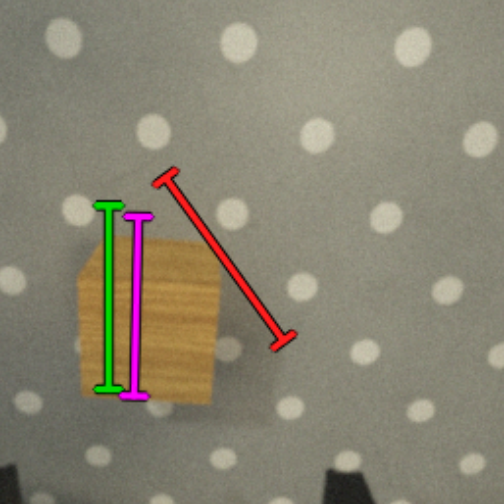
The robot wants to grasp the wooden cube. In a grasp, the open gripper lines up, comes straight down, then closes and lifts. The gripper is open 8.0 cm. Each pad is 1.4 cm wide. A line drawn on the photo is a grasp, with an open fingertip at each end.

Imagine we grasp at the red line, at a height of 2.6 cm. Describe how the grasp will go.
A finger catches its edge, and pushes it aside.
